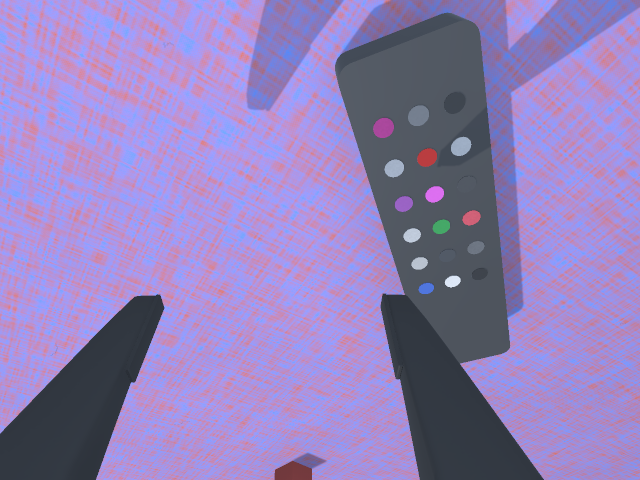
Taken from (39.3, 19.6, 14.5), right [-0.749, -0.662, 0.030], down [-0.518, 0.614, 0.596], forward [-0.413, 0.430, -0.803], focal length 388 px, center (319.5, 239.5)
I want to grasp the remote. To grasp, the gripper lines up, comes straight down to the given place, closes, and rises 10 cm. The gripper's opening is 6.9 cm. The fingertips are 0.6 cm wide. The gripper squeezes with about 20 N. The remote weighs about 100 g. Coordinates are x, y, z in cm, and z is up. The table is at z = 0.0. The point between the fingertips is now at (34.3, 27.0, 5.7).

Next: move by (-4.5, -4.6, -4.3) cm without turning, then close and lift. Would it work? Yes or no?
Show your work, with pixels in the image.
Open fingertips: (354, 211) and (524, 212)
Their height above the table: 1.5 cm
Way in: clear.
The fingers overlap it by 0.3 cm from their tips.
Width at the pads: 4.8 cm
Once gripped, the pads press on it about 20° from head-on.
Weight: about 100 g
Center of mass: (439, 236), 1.7 cm horizontally from the middle of where it's gripped
The pads can hold that.
Answer: Yes

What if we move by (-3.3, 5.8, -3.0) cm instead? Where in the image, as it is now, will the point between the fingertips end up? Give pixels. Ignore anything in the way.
(257, 352)

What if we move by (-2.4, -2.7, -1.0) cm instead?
(381, 267)

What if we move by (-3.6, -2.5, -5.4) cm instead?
(380, 217)

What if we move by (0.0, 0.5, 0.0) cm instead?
(264, 308)
